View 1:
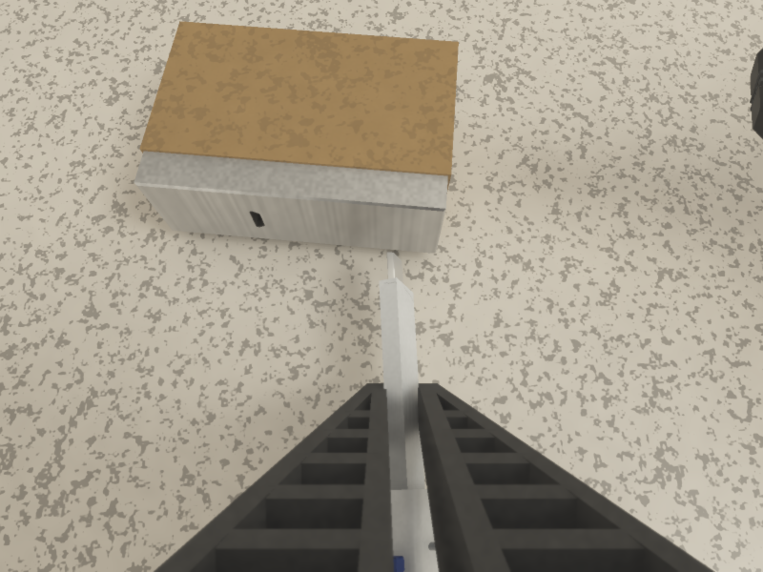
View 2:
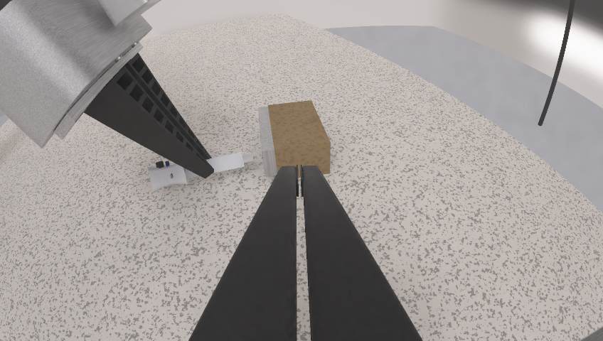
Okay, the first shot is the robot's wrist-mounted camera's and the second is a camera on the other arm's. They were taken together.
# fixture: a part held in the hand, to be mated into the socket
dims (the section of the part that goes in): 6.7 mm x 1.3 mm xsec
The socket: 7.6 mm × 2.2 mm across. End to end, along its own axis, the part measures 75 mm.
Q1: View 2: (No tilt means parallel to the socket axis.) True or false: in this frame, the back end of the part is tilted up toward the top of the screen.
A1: False

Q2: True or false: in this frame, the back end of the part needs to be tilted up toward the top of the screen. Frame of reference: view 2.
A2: True

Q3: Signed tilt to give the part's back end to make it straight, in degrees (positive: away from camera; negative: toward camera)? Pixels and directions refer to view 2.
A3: +7°

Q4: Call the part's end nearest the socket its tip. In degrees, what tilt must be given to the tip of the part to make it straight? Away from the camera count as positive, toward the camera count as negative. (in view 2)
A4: -7°

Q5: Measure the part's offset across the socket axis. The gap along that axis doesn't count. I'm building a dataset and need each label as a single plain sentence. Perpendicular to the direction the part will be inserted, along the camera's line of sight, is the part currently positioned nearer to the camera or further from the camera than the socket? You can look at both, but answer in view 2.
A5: It is positioned nearer to the camera.

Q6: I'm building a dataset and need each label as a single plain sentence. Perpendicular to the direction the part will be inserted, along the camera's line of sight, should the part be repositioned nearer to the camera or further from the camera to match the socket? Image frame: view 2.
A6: It should be repositioned further from the camera.

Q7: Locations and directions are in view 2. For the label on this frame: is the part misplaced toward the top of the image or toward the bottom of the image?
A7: Bottom

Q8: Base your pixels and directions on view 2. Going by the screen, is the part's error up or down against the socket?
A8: The error is down on the screen.

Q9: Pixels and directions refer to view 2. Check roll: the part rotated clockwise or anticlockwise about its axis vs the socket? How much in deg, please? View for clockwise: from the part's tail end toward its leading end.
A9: Anticlockwise, 24°
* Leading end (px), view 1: (395, 257)
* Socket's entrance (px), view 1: (257, 219)
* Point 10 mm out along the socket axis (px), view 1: (249, 258)
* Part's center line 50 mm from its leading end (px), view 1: (407, 495)
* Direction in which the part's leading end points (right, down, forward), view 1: [-0.04, -0.93, 0.37]
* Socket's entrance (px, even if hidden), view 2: (260, 133)
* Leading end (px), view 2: (252, 157)
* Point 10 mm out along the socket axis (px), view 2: (248, 135)
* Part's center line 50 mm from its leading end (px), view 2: (184, 171)
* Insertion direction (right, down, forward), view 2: [0.99, -0.13, 0.10]
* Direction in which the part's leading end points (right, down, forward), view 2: [0.96, -0.21, 0.21]
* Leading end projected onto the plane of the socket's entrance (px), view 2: (262, 155)
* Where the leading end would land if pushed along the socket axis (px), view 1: (397, 229)

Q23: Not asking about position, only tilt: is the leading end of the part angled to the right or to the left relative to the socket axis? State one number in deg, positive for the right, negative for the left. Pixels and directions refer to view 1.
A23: -8

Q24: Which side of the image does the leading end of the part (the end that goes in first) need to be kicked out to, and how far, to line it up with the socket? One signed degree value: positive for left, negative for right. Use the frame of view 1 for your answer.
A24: -8°
